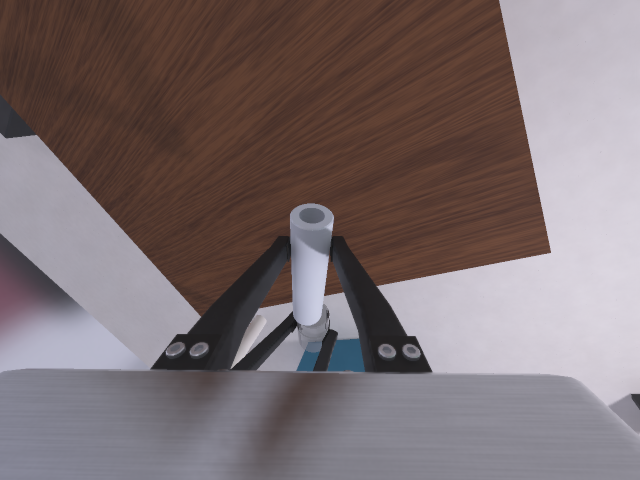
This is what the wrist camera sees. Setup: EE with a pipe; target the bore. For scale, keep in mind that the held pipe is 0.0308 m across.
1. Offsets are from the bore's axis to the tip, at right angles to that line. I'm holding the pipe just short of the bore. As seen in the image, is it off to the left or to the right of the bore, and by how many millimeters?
To the left, 6.4 mm

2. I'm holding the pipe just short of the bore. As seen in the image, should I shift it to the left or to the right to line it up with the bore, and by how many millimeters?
To the right, 6.4 mm

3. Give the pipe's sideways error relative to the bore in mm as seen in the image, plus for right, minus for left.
-6.4 mm

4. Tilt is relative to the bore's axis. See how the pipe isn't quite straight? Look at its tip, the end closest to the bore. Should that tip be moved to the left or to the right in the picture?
Right

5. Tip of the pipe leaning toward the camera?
No
